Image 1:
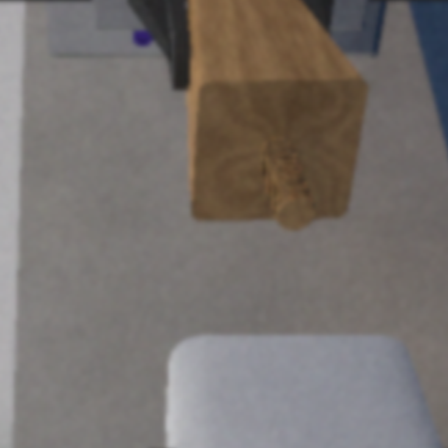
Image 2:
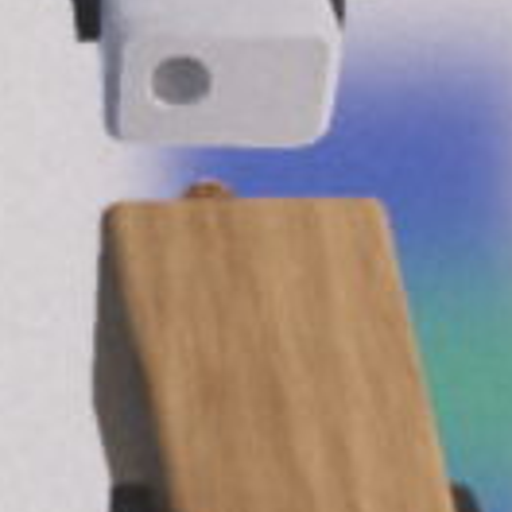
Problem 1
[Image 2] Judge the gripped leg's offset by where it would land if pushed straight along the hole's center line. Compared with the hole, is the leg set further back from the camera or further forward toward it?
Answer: Further forward
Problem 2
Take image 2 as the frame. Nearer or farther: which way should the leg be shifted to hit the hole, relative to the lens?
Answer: Farther
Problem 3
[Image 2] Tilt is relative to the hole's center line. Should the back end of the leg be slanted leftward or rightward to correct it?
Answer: It should be slanted leftward.
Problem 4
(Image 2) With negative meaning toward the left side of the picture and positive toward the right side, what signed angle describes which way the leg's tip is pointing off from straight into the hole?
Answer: -2°
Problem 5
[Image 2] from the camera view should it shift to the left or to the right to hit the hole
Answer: to the left
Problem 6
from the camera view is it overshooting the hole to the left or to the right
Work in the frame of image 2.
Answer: to the right
